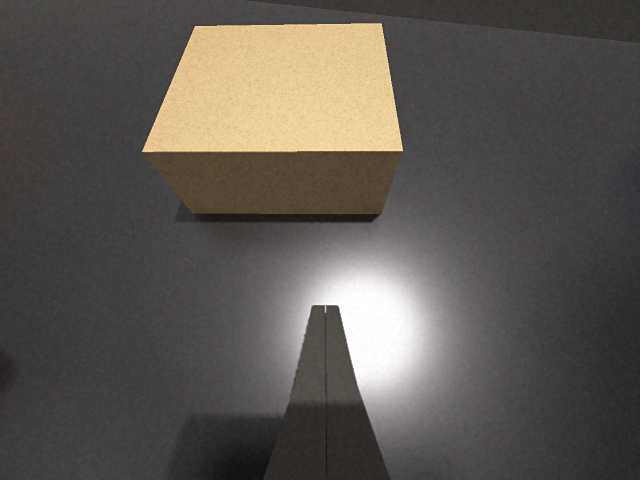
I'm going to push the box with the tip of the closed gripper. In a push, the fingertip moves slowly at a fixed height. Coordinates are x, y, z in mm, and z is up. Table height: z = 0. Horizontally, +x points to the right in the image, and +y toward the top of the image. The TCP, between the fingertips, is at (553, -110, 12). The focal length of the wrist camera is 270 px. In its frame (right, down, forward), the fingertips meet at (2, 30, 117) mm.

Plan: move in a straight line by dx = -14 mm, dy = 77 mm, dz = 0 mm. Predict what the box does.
It slides along with almost no turn.

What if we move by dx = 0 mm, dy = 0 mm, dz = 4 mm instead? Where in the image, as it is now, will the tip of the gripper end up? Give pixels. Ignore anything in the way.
(325, 307)

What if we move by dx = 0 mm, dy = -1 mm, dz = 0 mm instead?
(325, 311)

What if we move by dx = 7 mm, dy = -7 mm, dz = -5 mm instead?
(342, 326)

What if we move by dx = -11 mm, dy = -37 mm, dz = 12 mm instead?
(292, 412)

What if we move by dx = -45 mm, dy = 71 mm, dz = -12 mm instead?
(248, 193)
